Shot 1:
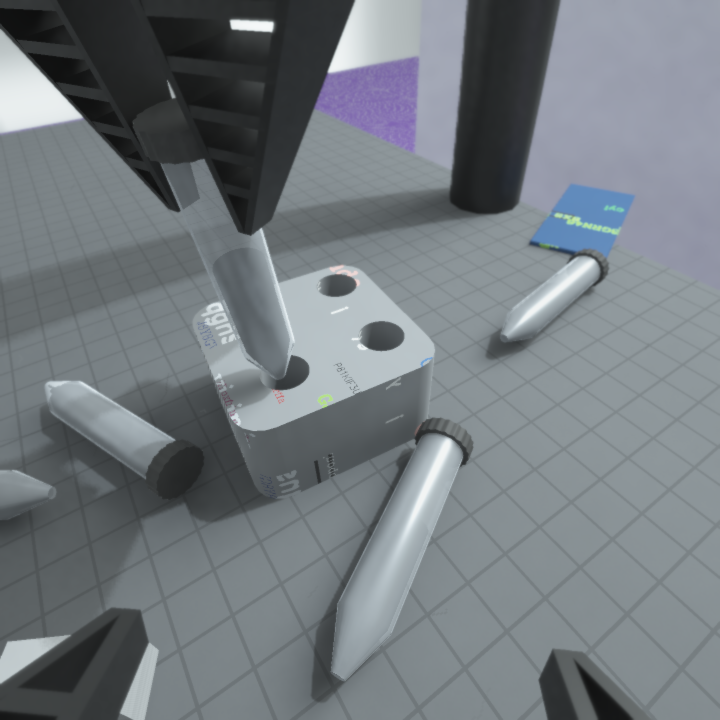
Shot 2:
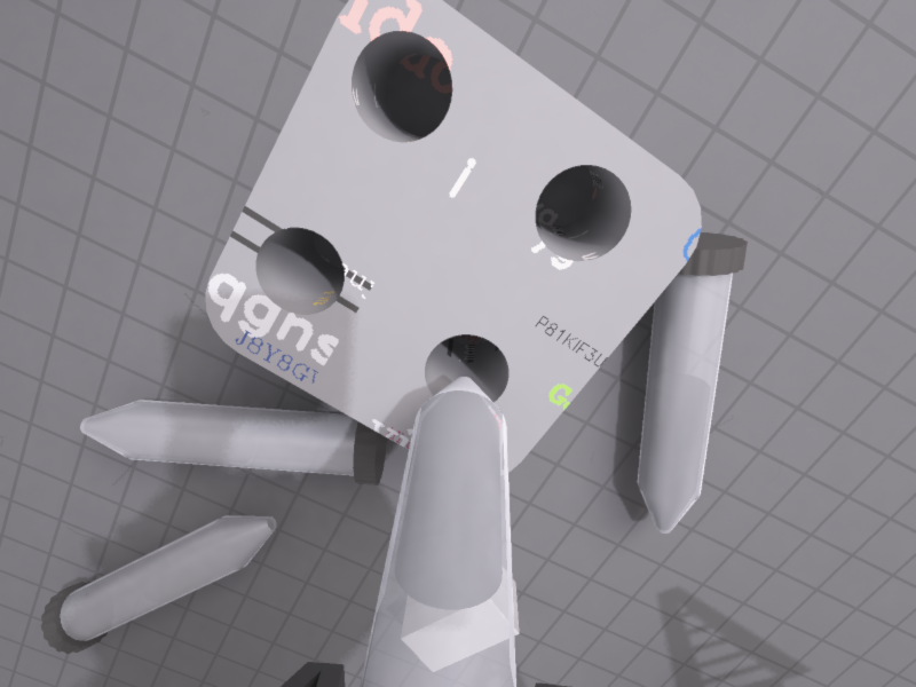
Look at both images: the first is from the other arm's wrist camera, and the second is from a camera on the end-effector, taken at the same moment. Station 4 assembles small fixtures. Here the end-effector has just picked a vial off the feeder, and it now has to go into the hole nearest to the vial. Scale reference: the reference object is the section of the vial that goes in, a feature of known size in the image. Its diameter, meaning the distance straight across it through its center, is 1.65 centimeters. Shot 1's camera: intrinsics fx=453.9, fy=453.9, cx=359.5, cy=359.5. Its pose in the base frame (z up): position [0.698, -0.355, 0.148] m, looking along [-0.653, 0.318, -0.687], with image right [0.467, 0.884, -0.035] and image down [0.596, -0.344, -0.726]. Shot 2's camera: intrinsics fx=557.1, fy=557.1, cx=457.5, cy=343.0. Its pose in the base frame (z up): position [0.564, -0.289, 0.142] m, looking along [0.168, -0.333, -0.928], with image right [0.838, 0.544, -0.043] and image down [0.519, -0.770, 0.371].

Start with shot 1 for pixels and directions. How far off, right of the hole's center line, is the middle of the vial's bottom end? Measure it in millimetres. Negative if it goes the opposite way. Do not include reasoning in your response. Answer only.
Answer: -2.0
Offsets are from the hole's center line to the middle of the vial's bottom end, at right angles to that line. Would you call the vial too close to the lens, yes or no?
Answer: Yes
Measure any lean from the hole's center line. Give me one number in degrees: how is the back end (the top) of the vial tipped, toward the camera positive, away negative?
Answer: +4°
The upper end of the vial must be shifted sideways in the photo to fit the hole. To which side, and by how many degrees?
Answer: Right, 5°
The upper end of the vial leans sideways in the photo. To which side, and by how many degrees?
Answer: Left, 5°
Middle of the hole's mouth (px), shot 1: [284, 371]
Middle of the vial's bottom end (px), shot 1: [279, 375]
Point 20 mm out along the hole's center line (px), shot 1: [275, 326]
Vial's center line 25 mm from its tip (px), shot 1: [259, 321]
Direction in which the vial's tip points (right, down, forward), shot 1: [0.10, 0.66, 0.75]
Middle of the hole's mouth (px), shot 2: [466, 373]
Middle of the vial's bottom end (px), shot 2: [464, 385]
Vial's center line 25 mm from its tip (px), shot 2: [457, 466]
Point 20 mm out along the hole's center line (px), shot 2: [463, 423]
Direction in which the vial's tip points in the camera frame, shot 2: [0.05, -0.47, 0.88]
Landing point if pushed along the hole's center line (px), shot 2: [464, 384]
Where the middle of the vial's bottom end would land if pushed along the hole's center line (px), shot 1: [279, 375]
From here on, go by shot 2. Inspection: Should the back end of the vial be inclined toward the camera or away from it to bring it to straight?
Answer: The back end should be inclined 6° toward the camera.
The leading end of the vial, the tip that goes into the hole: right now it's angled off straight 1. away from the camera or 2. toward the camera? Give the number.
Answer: 2
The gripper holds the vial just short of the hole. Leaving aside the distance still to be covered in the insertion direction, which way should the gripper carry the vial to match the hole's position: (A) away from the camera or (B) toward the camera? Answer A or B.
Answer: B
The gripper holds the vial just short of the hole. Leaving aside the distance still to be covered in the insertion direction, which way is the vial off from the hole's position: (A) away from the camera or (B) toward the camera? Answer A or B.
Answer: A
